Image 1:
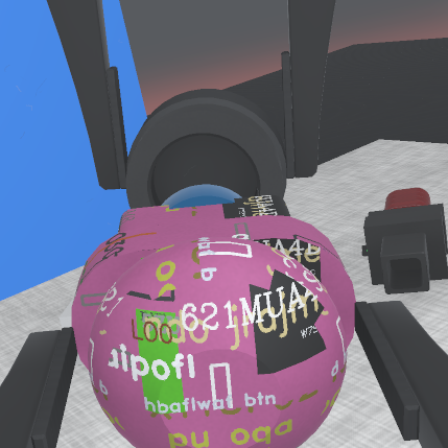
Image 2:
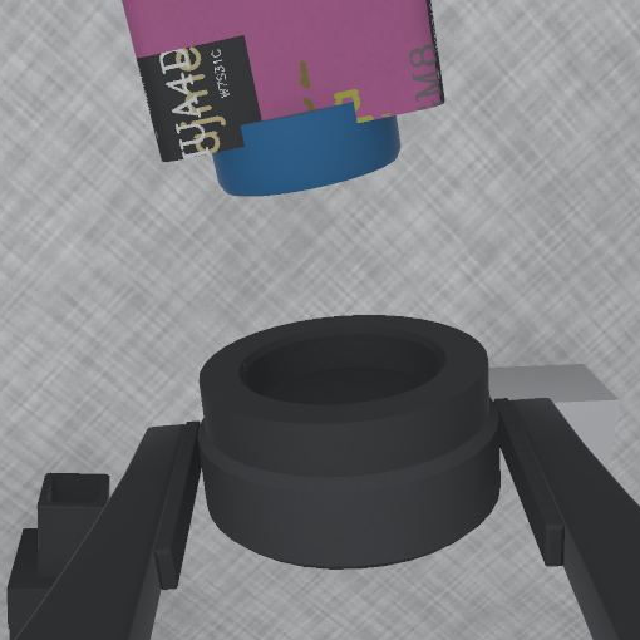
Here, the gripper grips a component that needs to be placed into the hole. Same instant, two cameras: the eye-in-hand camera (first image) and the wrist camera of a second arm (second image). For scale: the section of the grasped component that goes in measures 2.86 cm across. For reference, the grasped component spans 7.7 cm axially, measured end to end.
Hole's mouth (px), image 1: [203, 188]
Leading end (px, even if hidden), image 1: [204, 234]
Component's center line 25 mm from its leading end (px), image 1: [208, 274]
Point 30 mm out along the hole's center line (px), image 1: [195, 225]
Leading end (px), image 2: [310, 171]
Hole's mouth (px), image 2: [341, 361]
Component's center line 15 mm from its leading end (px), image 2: [291, 73]
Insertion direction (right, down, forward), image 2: [0.10, 0.94, 0.34]
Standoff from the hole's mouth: 31 mm
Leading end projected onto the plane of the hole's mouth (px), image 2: [326, 358]
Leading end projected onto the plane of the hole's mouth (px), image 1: [211, 194]

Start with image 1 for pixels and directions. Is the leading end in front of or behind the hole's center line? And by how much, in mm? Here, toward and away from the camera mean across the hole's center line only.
2 mm behind

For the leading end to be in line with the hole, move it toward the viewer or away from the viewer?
Toward

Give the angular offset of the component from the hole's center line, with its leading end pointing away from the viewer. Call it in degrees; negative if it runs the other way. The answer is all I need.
+2.1

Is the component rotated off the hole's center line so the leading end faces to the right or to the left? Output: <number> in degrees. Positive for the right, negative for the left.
-5.6

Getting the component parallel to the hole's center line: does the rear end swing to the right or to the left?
Left
